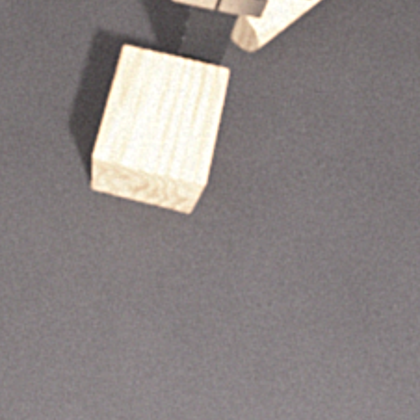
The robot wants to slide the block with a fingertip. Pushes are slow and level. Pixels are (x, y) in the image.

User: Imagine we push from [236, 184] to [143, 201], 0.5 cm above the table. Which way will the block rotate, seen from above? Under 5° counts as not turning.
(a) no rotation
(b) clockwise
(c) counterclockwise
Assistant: b

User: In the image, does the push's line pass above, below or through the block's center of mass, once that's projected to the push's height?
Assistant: Below it

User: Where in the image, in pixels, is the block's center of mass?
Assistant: [157, 131]
